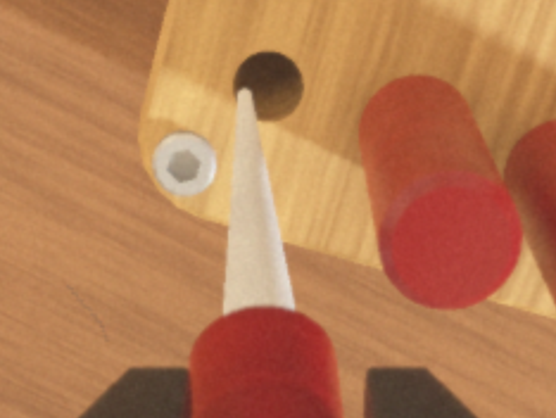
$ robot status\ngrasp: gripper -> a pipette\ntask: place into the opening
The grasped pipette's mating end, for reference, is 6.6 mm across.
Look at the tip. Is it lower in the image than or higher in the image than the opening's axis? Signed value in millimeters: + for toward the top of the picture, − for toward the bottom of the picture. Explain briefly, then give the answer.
Tip at (244, 95), opening at (268, 86)
Gap along the axis ≈ 2.0 mm
Pushed straight in, it lands at (245, 90)
Its miss has a component of 3.9 px toward the bottom of the picture
Scale that way ≈ 10.23 px/mm
Offset = 3.9 / 10.23 = 0.4 mm
Answer: -0.4
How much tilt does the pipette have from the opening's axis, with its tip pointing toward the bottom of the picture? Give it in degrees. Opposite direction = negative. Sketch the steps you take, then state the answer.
Tip at (244, 95)
50 mm back along its center line: (266, 416)
If it were straight, that would be at (231, 255)
The difference has a component of 169.5 px toward the bottom of the picture
At about 12.99 px/mm, that's 169.5 / 12.99 = 13.0 mm
Its back end leans asin(13.0 / 50) = 15° that way, so its tip points toward the top of the picture
Answer: -15
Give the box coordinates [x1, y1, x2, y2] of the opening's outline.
[233, 50, 303, 122]
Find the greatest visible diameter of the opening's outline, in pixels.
72 px
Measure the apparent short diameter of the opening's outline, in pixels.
70 px
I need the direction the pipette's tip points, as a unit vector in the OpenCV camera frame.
[-0.05, -0.67, 0.74]
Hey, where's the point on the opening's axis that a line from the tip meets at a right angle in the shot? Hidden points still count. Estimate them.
(268, 91)
